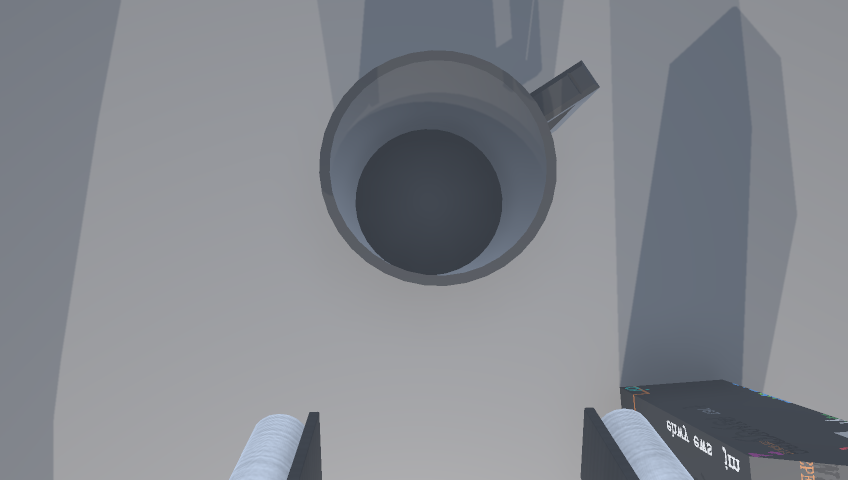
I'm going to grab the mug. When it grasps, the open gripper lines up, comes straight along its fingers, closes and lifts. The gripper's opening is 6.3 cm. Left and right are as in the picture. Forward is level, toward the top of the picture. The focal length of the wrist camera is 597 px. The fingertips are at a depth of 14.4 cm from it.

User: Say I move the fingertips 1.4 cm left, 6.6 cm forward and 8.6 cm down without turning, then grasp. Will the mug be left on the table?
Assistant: Yes.
